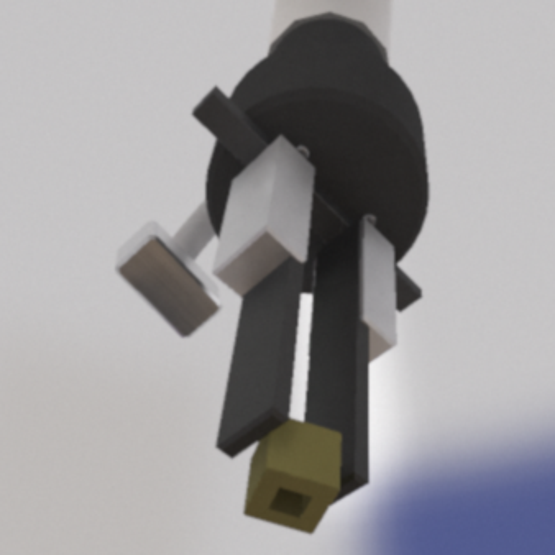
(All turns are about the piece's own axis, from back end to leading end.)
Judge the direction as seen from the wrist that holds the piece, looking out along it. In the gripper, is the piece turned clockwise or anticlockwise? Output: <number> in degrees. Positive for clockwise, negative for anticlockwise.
+25
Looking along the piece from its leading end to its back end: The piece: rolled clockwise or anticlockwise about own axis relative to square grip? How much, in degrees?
Anticlockwise, 25°
